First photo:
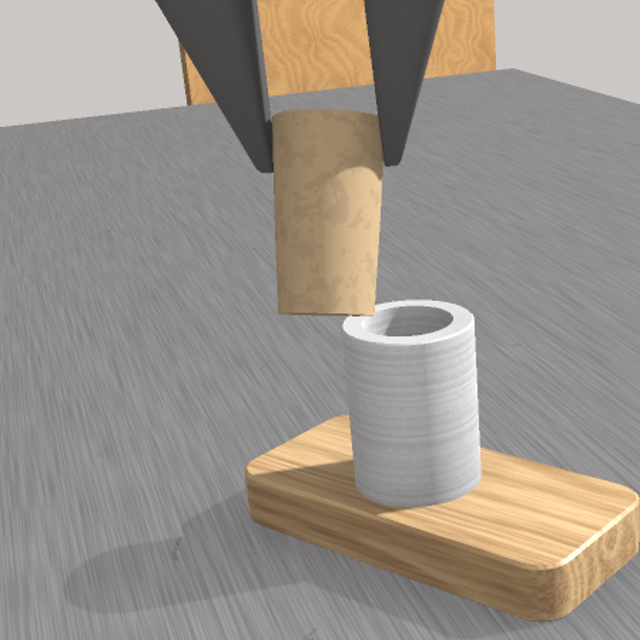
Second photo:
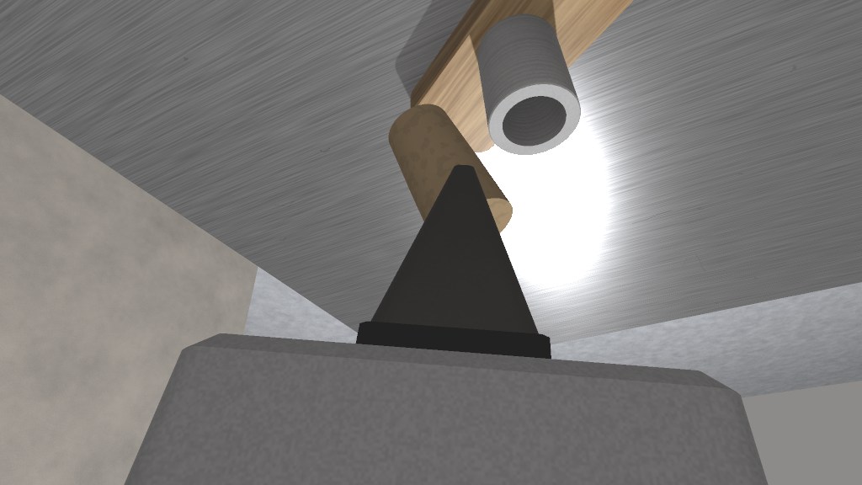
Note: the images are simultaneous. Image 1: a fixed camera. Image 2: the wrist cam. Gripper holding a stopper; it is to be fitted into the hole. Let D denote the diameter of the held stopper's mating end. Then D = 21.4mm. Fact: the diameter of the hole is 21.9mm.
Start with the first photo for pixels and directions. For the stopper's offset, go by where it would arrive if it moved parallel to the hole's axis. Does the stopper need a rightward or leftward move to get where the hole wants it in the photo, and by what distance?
Rightward, 17.6 mm
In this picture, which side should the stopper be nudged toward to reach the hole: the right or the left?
It should be nudged toward the right.
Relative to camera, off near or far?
Near
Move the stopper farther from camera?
Yes
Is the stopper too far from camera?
No
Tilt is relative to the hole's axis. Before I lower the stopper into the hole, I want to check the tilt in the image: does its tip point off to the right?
No
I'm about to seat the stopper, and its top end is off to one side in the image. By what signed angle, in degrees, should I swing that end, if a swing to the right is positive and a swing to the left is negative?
-6°
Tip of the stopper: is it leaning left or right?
Left.
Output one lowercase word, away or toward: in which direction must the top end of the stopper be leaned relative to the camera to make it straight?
toward
